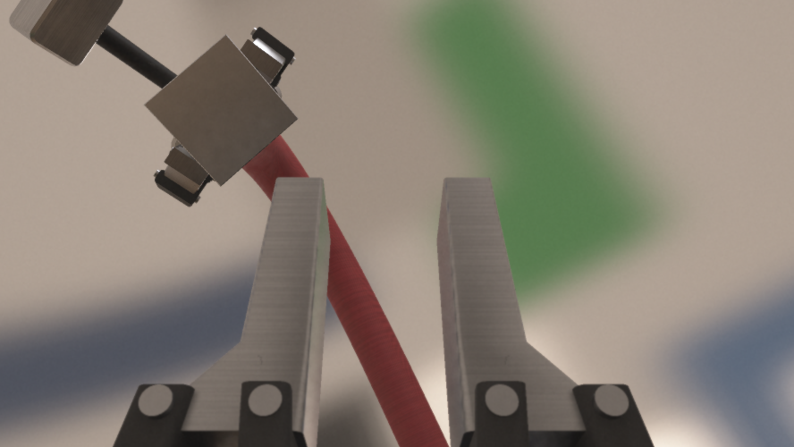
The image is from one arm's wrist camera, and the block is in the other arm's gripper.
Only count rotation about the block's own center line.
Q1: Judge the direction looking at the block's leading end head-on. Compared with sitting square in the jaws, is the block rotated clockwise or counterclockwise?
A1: Clockwise
